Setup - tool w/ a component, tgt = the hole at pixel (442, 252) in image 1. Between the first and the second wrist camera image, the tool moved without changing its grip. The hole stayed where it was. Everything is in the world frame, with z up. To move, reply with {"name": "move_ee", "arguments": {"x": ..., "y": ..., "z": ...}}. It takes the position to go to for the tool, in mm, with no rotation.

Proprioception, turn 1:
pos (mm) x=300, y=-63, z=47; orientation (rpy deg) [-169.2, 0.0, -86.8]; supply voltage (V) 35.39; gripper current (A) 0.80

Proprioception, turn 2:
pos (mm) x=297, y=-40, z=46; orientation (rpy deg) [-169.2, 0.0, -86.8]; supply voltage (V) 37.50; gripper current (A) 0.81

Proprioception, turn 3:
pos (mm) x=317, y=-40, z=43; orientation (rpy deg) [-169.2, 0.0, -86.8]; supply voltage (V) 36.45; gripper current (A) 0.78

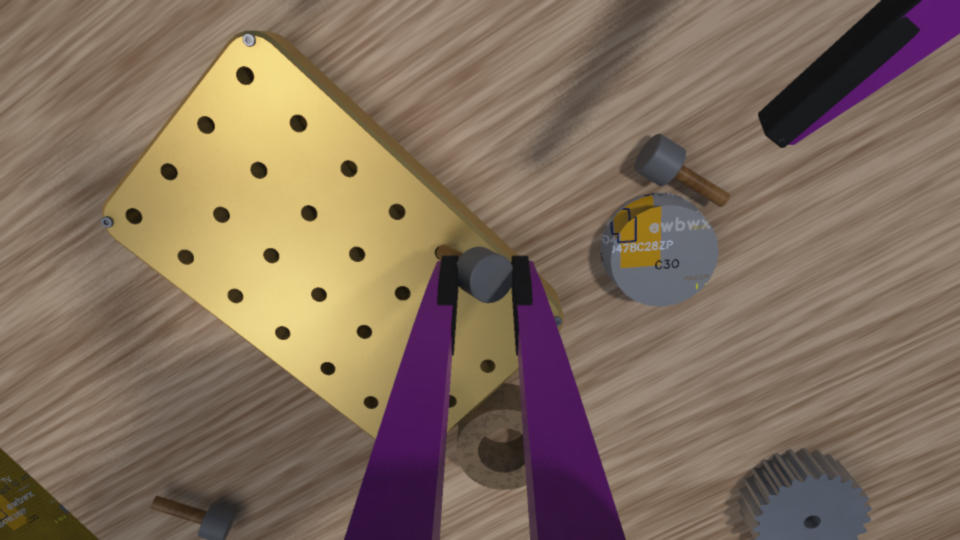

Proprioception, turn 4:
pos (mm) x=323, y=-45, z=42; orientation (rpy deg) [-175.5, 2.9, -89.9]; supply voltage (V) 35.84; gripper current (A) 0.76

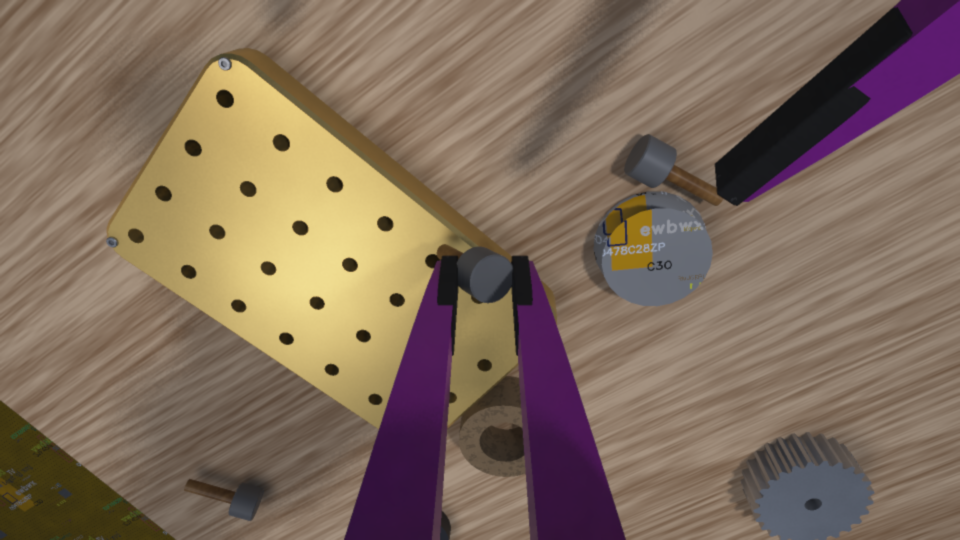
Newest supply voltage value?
35.84 V
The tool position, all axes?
x=323, y=-45, z=42
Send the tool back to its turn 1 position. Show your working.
Now at x=323, y=-45, z=42
Move by x=-23, y=-18, z=5
x: 323 - 23 = 300
y: -45 - 18 = -63
z: 42 + 5 = 47
Answer: {"name": "move_ee", "arguments": {"x": 300, "y": -63, "z": 47}}
